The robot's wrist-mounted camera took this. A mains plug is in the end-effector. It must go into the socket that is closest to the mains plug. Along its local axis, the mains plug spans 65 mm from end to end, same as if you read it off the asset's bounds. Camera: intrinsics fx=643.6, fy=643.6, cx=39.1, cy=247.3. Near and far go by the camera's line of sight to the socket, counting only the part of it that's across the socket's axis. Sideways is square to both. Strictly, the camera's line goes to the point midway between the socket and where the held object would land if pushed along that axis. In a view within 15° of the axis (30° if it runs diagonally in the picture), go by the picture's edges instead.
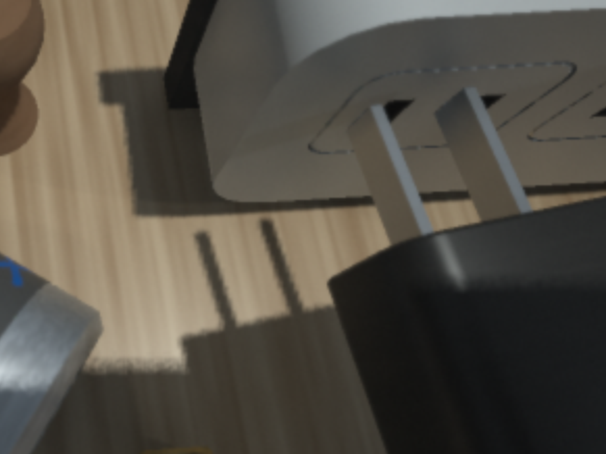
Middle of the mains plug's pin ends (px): [407, 106]
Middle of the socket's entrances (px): [430, 113]
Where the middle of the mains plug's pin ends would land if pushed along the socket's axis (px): [402, 86]
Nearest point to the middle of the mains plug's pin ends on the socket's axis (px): [435, 131]
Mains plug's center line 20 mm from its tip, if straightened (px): [448, 253]

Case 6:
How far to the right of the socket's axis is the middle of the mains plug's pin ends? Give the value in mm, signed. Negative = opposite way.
-2.3

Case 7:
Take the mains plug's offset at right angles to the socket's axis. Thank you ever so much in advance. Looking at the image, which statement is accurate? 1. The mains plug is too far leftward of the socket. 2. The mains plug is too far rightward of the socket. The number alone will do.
1

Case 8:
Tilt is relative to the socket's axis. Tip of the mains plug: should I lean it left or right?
Right.

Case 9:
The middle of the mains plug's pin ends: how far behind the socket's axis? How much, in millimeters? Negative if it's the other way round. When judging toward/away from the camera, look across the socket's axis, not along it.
-11.0

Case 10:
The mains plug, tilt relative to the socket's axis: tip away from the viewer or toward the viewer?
Toward

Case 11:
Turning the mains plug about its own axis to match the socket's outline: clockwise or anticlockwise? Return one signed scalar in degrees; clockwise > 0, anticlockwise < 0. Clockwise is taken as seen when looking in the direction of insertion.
-1
